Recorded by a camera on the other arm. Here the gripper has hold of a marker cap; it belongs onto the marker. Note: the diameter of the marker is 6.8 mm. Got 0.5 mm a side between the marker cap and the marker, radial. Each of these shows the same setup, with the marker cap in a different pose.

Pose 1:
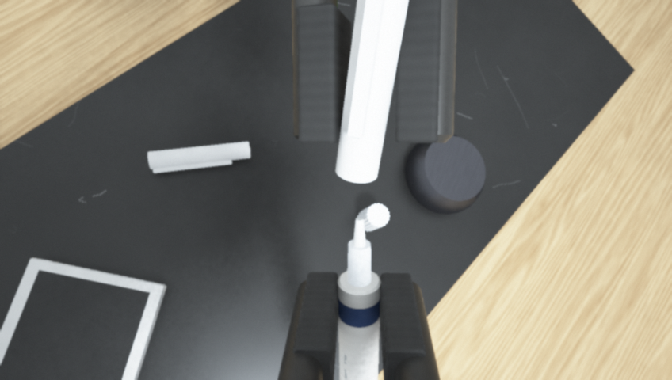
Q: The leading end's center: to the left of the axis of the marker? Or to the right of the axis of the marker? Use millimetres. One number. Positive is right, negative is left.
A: -0.9

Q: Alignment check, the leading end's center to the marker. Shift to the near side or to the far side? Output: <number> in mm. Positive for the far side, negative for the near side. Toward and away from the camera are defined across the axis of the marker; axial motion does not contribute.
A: 4.4

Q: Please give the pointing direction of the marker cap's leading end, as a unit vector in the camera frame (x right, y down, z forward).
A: [-0.12, 0.88, 0.46]

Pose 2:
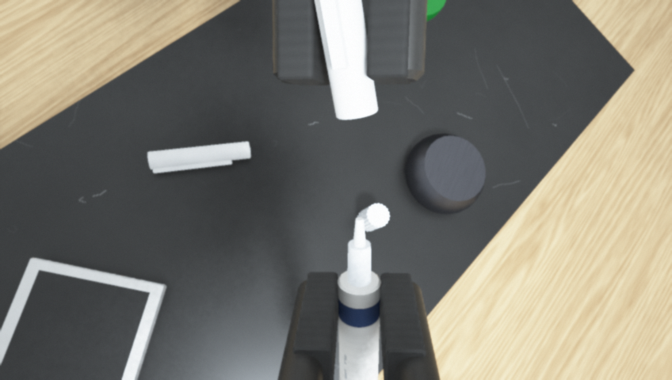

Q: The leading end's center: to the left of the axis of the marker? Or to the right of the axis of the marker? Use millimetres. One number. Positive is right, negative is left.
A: -0.7

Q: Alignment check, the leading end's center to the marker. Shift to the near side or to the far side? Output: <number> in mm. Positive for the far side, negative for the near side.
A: -1.3

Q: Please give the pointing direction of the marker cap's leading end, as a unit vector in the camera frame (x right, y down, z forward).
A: [0.18, 0.92, 0.35]

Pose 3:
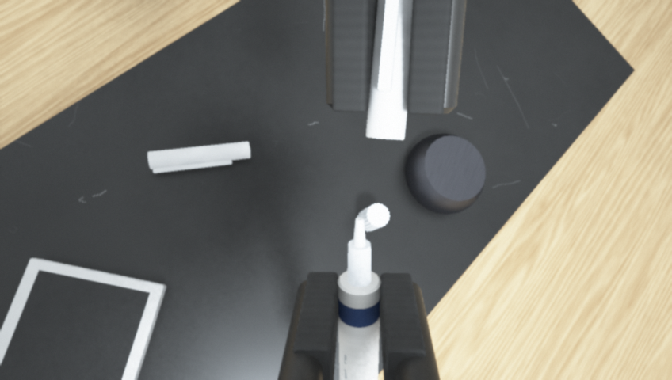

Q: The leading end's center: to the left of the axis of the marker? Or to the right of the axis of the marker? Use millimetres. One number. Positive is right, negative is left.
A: 6.3

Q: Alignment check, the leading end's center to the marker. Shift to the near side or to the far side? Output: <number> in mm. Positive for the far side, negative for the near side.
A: -8.9

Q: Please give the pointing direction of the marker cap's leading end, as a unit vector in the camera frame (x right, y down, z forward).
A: [-0.08, 0.99, 0.12]

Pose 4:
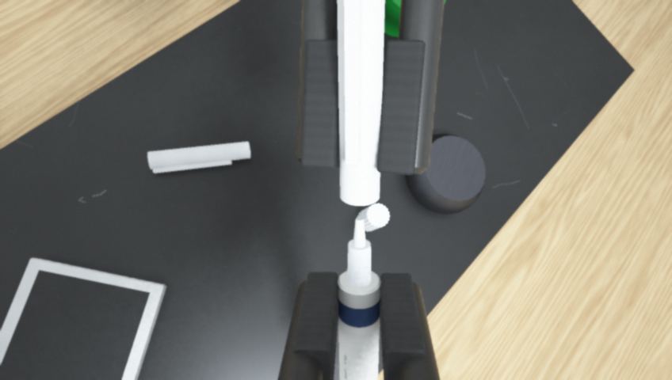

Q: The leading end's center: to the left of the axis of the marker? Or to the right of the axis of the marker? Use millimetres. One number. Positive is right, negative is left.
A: 0.0

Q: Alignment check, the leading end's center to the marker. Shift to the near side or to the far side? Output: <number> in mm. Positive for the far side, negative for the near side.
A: 0.0

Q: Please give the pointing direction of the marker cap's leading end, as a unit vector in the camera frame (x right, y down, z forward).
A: [0.01, 0.91, 0.41]

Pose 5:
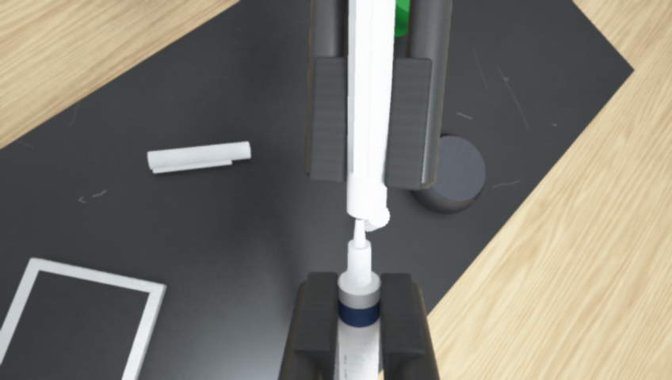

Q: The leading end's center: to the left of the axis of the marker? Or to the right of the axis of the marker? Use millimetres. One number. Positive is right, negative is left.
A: 1.7

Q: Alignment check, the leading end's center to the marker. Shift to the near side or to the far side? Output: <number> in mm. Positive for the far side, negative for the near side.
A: 0.6

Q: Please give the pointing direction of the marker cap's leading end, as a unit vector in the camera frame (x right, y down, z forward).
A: [0.00, 0.94, 0.35]

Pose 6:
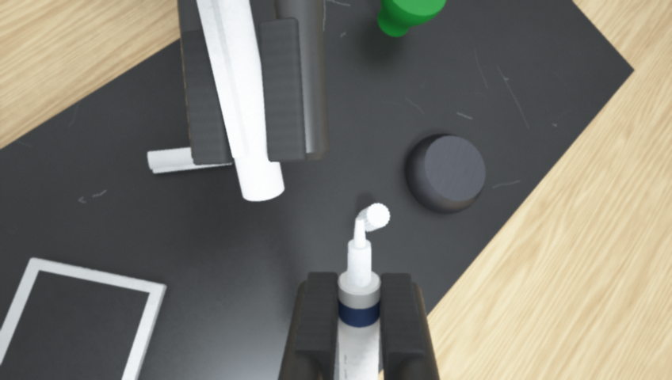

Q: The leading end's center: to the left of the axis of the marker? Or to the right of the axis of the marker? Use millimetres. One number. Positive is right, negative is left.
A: -24.1

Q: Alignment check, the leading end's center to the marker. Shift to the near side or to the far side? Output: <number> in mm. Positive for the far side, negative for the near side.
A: 3.2

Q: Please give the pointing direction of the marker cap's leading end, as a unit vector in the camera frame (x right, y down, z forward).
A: [0.12, 0.92, 0.38]

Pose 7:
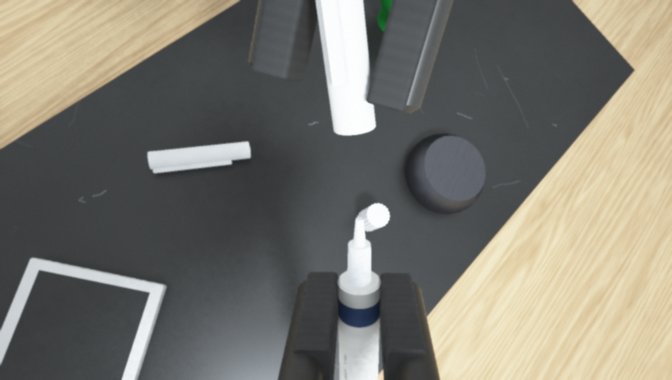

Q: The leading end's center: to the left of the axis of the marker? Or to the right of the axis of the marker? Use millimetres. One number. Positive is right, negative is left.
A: -1.3

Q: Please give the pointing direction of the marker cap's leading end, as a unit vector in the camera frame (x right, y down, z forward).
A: [0.13, 0.92, 0.38]

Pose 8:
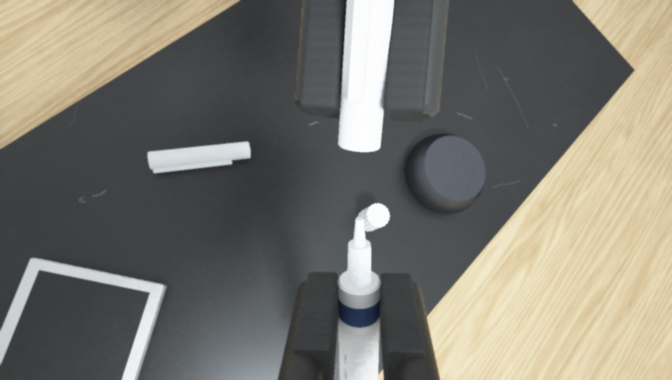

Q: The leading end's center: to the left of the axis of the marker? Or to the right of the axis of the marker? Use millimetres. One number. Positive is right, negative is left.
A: -0.2

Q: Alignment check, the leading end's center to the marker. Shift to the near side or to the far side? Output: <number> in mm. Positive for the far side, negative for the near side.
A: 1.5

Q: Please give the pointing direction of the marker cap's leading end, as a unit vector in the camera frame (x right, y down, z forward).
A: [-0.06, 0.94, 0.34]
